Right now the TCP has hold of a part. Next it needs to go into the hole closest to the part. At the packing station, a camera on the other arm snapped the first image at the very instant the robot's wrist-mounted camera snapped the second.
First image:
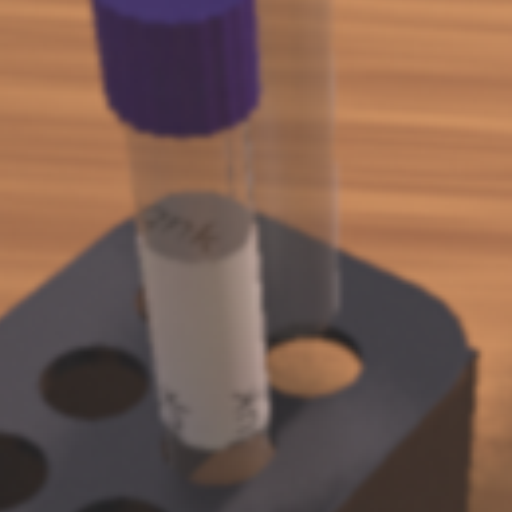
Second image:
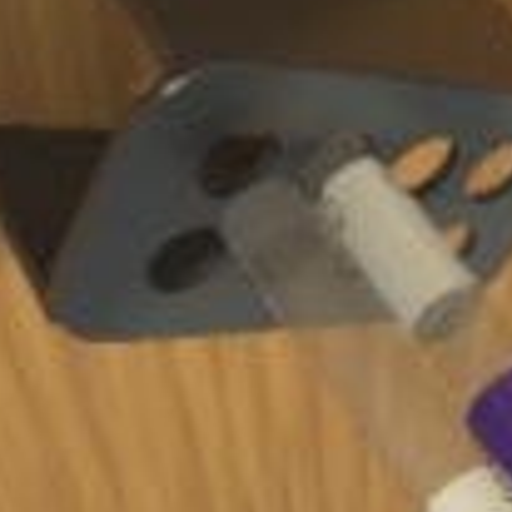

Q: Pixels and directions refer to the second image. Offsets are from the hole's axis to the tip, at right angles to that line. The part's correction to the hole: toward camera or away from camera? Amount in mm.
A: Toward camera, 1.8 mm.

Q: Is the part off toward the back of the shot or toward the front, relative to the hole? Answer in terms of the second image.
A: Toward the back

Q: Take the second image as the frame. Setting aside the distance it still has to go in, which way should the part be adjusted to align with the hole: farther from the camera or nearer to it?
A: Nearer

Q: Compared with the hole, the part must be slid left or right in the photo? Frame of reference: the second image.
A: Right
